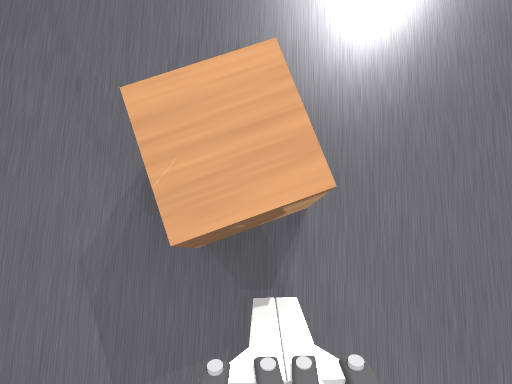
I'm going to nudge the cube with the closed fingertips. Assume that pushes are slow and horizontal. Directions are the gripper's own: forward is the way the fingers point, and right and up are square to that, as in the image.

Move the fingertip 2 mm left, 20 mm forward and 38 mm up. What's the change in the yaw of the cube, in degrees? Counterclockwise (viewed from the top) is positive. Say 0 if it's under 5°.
6
